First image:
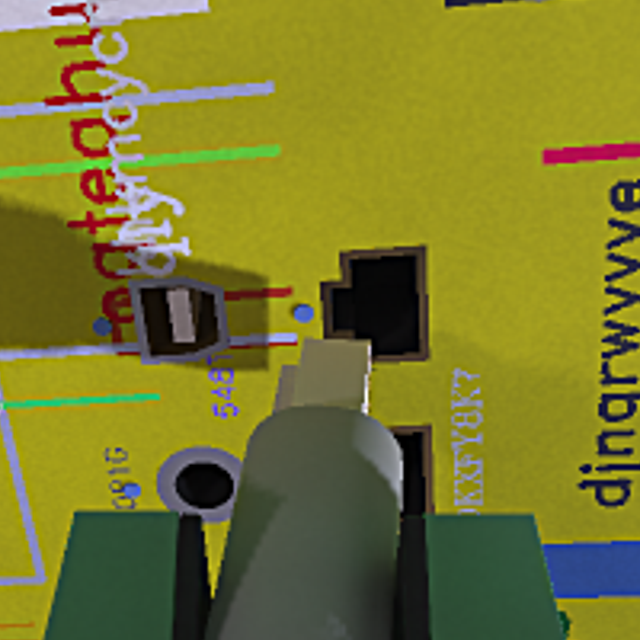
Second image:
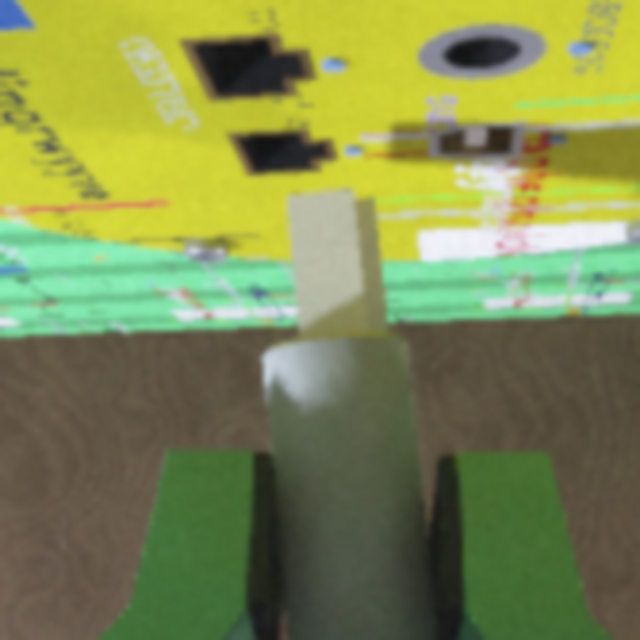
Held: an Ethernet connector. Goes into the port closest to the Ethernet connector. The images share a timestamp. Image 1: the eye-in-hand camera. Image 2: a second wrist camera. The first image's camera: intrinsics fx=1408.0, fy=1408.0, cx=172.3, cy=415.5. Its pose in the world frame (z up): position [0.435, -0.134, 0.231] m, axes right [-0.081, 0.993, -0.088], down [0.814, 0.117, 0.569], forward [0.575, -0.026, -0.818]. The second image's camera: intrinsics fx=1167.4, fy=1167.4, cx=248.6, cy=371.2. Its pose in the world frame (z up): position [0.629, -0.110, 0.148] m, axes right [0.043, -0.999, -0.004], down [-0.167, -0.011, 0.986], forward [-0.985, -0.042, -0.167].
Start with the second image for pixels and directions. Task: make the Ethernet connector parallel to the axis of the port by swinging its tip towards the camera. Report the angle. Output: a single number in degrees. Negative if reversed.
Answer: 0.6

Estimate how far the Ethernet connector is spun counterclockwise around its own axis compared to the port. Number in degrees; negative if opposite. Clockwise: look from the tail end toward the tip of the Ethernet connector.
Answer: -4.4

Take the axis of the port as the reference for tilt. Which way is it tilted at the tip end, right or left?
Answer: left

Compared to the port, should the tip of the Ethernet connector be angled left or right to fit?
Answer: Right.

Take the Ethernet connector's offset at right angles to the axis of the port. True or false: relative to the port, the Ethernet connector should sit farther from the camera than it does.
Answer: True

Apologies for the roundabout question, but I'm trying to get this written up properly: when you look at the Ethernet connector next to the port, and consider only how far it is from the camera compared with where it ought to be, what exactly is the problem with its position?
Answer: It's too close to the camera
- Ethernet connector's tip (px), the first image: (336, 386)
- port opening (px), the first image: (385, 306)
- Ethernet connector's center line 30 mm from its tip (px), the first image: (308, 585)
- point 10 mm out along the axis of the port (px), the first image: (389, 358)
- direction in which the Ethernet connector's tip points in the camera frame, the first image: [0.17, -0.57, 0.80]
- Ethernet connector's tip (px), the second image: (321, 208)
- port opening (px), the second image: (276, 153)
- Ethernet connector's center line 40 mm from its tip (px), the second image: (358, 599)
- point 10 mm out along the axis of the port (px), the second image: (276, 241)
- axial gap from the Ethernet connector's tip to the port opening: 8 mm
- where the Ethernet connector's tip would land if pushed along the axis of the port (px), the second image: (320, 136)
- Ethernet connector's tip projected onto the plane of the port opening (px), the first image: (336, 345)

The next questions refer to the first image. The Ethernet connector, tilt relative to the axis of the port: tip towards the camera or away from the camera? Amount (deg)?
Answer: towards, 0.1°
